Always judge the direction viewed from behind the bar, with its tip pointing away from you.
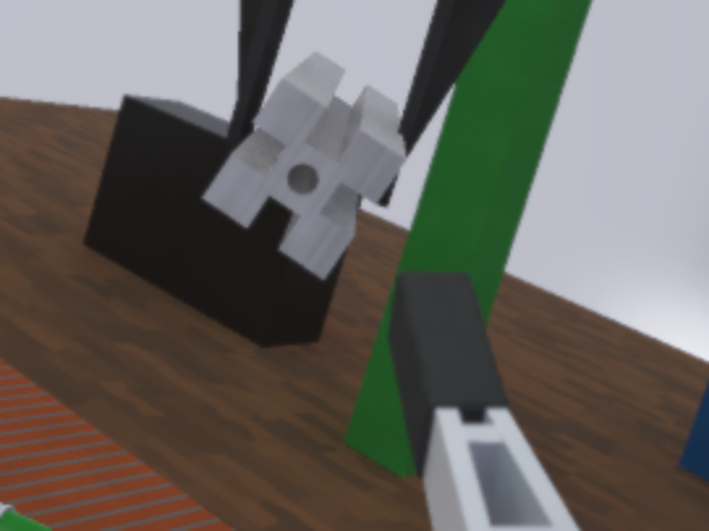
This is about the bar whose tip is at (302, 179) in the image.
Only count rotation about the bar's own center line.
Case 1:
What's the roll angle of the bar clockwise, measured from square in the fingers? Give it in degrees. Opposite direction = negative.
-17

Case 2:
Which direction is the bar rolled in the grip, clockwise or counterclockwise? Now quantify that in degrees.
17° counterclockwise

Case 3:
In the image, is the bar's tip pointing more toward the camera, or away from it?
toward
